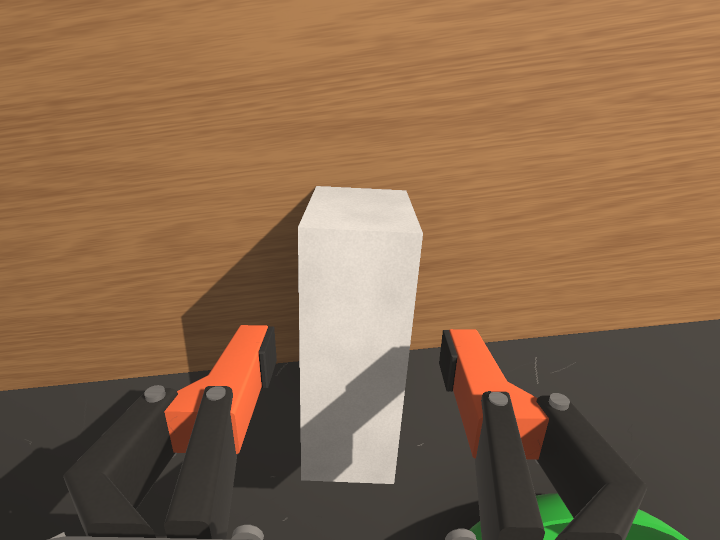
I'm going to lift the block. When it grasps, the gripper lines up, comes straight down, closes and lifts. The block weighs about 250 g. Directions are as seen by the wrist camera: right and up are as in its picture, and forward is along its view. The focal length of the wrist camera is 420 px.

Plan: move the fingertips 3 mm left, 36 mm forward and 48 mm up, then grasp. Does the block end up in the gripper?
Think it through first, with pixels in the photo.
Open fingertips: [286, 214] and [417, 217]
Their height above the table: 19 mm
Way in: clear.
The fingers overlap it by 40 mm from their tips.
Width at the pads: 40 mm
Once gripped, the pads press on it head-on.
Weight: about 250 g
Center of mass: [354, 332], 51 mm horizontally from the middle of where it's gripped
The pads can hold that.
Answer: Yes.
